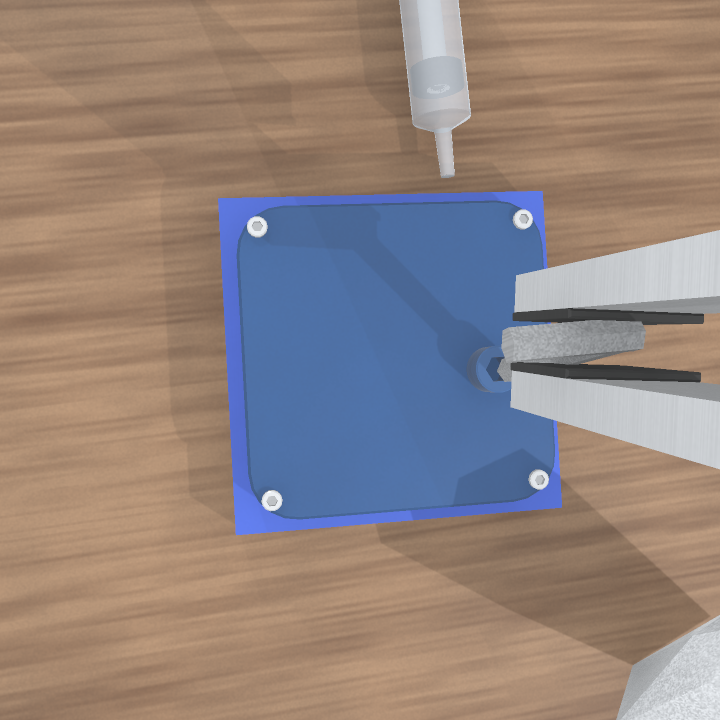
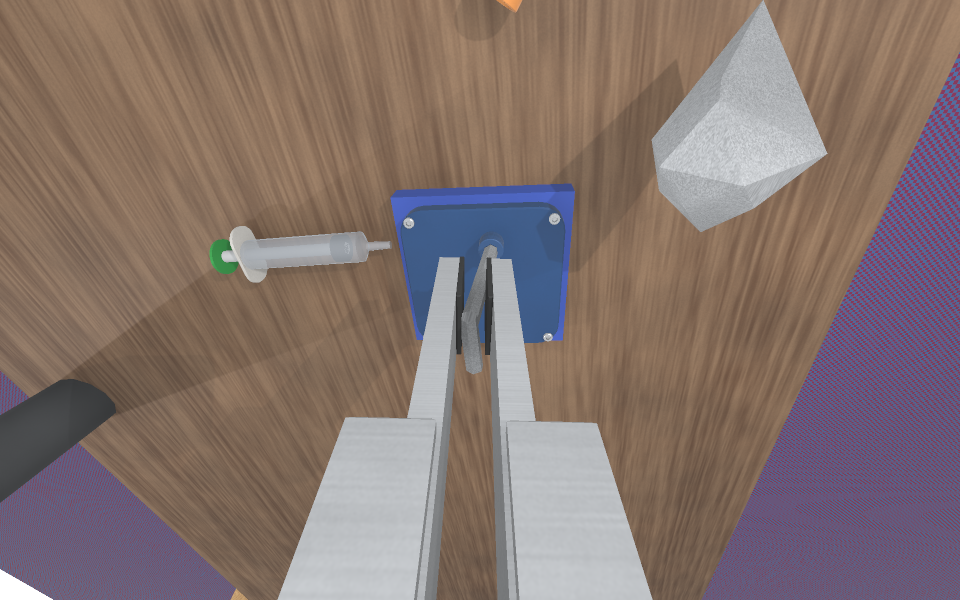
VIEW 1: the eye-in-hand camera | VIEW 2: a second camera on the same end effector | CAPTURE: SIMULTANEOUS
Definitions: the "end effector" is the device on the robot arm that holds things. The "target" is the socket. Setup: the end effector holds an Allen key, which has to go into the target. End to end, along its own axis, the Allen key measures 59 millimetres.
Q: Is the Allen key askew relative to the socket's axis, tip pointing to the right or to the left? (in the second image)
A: Right
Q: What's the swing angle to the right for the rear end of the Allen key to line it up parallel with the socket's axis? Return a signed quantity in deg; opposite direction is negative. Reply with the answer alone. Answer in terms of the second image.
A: +5
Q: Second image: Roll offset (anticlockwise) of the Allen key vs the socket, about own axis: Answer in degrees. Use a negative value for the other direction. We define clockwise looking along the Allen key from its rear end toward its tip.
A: +2
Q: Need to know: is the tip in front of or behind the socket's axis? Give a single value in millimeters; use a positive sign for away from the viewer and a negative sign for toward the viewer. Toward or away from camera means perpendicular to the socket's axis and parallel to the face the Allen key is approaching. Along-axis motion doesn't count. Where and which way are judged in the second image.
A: -1.5
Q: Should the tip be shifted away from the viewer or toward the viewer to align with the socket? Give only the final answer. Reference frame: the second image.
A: Away
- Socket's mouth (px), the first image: (499, 369)
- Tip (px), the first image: (509, 370)
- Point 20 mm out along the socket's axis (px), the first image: (528, 367)
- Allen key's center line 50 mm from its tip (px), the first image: (602, 340)
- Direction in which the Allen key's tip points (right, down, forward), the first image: [-0.13, 0.12, 0.98]
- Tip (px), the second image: (491, 250)
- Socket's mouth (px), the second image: (490, 250)
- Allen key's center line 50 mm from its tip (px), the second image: (472, 314)
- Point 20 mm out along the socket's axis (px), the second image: (488, 271)
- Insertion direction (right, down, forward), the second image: [0.07, -0.54, 0.84]
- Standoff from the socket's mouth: 2.9 mm
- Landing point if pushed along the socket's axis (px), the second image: (491, 247)
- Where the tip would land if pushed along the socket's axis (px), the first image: (505, 370)
